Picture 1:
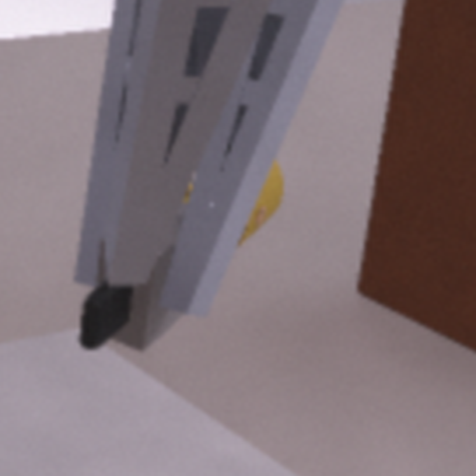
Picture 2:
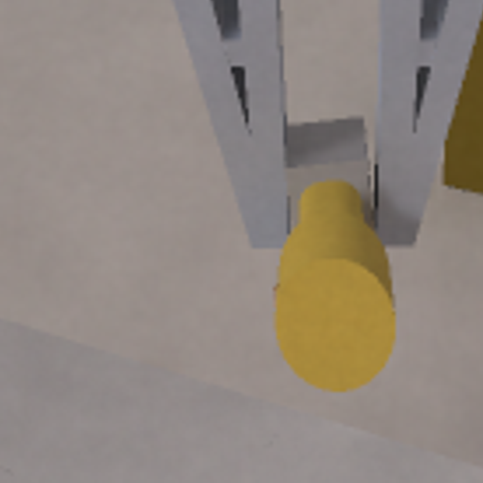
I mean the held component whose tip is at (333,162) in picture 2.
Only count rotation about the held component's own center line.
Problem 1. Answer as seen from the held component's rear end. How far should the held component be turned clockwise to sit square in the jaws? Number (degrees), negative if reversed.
6
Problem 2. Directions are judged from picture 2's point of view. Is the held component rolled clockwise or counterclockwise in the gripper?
counterclockwise
